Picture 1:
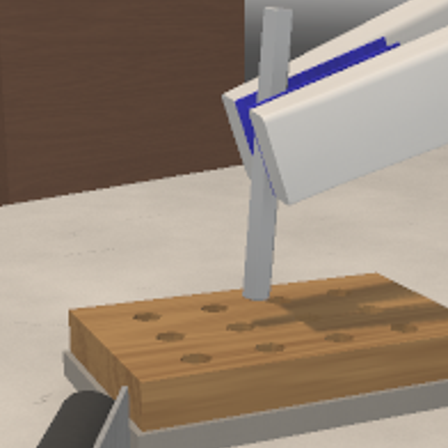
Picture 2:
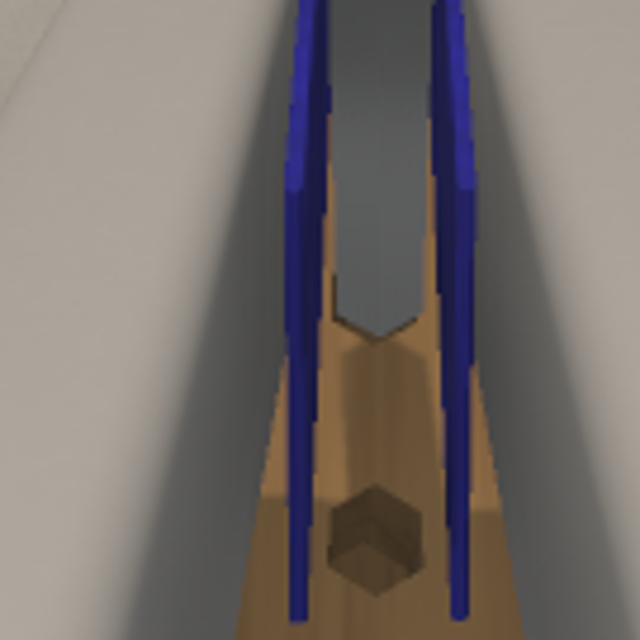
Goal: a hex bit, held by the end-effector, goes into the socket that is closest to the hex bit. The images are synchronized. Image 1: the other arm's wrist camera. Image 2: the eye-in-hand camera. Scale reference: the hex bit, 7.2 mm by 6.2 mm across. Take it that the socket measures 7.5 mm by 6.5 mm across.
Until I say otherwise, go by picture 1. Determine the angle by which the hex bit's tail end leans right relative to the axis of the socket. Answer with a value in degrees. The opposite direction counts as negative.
4
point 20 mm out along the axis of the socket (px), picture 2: [402, 140]
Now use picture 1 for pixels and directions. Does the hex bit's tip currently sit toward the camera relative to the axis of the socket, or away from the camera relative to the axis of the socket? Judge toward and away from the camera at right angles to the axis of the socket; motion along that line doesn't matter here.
away
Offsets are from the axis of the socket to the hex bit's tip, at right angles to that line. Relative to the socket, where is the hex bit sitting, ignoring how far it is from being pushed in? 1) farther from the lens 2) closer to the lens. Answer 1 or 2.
1
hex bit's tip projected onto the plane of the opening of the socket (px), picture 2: [369, 346]
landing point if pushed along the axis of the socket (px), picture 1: [256, 325]
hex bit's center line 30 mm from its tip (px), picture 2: [380, 42]
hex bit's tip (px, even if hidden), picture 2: [379, 292]
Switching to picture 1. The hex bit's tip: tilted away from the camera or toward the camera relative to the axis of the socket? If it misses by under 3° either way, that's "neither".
away
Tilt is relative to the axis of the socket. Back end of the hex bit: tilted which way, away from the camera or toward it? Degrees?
Toward the camera, 5°
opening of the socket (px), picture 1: [240, 327]
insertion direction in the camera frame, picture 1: [-0.02, 0.96, 0.29]
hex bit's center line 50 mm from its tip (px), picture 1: [272, 87]
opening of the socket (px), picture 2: [373, 298]
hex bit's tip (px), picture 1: [256, 296]
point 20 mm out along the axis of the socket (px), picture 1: [240, 245]
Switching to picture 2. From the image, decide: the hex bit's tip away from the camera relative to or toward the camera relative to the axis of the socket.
toward
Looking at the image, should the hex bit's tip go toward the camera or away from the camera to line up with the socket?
away
